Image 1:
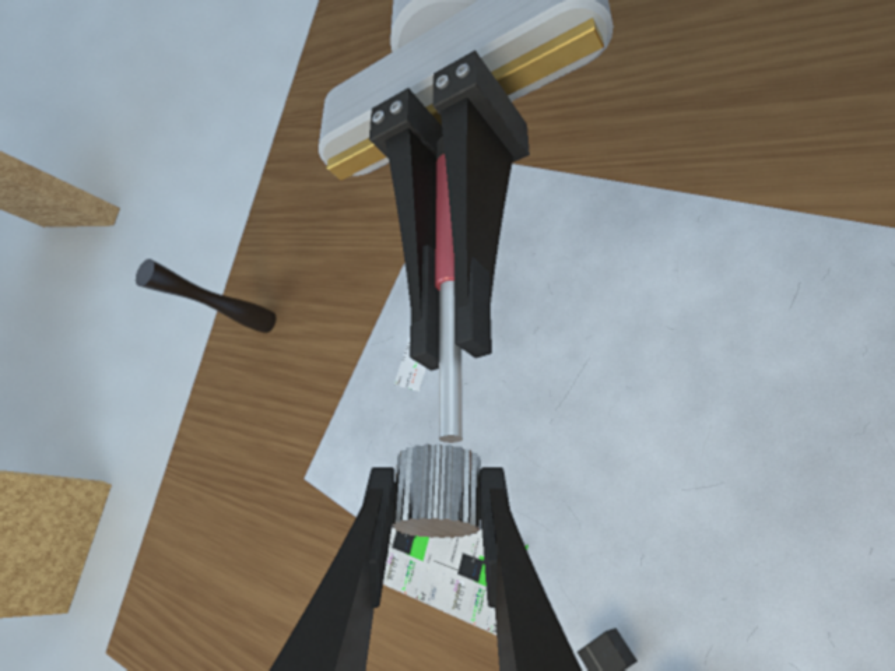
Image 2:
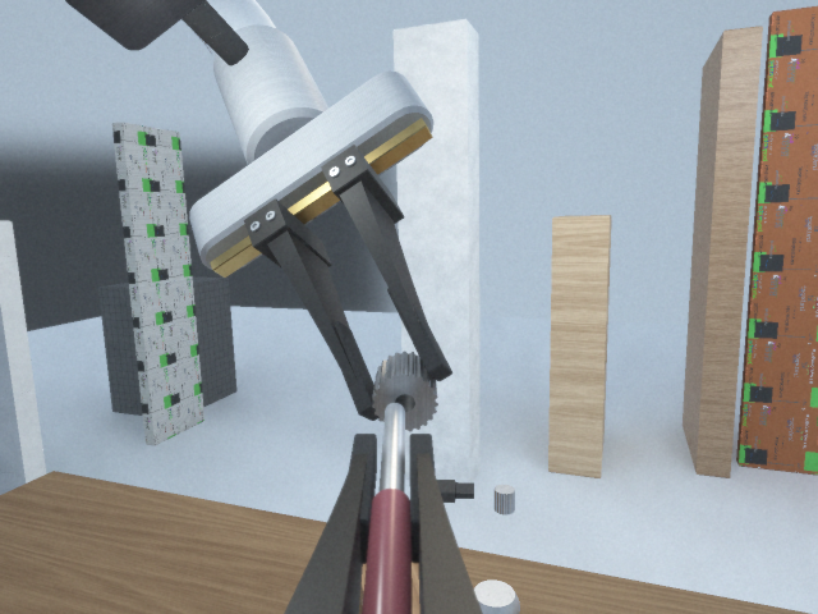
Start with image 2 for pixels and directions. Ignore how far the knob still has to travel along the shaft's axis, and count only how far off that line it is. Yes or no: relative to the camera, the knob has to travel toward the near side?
No
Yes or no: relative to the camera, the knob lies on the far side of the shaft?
No
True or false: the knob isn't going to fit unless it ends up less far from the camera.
False
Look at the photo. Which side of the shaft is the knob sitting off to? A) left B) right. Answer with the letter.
B
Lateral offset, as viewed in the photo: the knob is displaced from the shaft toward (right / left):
Right
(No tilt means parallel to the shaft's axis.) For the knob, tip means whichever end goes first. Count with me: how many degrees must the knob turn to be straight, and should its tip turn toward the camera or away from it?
3 degrees, toward the camera.
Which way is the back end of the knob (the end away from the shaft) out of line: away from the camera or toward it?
Toward it
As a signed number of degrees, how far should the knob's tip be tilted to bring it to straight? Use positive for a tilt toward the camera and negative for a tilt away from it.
+3°
